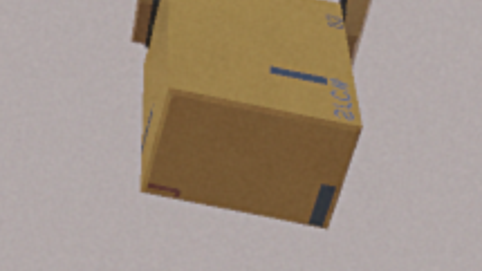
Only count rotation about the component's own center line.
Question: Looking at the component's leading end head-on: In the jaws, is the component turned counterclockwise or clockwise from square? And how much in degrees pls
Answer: Clockwise, 4°
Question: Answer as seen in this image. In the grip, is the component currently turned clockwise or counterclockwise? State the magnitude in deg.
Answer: Clockwise, 4°
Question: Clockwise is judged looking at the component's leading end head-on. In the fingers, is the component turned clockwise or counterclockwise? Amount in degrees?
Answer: Clockwise, 4°
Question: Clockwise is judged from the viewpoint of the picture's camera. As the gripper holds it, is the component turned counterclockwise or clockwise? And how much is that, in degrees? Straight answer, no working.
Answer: Clockwise, 4°
